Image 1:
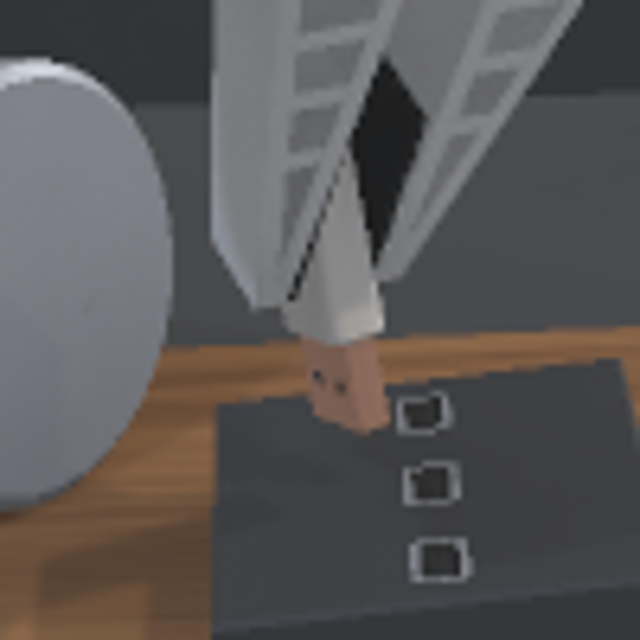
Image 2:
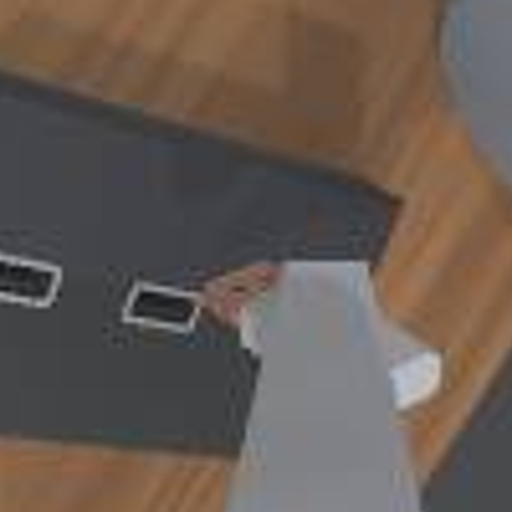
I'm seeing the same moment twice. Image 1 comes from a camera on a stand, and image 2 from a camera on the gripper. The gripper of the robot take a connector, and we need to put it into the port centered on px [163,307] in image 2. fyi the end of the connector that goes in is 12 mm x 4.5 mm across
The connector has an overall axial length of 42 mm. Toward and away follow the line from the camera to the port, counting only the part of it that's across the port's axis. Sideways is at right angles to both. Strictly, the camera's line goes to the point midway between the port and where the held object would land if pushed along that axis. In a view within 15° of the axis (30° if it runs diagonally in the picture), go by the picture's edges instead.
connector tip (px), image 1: (352, 420)
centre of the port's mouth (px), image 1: (431, 484)
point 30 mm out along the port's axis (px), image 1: (401, 253)
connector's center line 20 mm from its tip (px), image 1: (323, 269)
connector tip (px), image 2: (235, 283)
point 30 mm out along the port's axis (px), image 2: (262, 393)
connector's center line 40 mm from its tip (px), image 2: (392, 383)
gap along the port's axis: 7.4 mm
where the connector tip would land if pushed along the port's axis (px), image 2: (211, 265)
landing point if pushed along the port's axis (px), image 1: (359, 476)

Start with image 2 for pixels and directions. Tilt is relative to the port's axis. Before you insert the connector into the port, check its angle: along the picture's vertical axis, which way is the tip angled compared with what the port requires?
Down

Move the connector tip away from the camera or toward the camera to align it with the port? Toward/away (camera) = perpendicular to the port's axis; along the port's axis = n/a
toward

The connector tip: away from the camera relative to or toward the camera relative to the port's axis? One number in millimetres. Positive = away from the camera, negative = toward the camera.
2.2

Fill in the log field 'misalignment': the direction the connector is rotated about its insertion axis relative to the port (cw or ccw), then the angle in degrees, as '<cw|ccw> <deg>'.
ccw 30

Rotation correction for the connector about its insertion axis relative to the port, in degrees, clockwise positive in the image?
+30

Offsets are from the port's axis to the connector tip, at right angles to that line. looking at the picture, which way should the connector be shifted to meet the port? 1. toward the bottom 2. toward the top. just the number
1

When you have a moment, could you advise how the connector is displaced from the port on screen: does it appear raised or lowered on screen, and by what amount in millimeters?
Raised, 10.6 mm
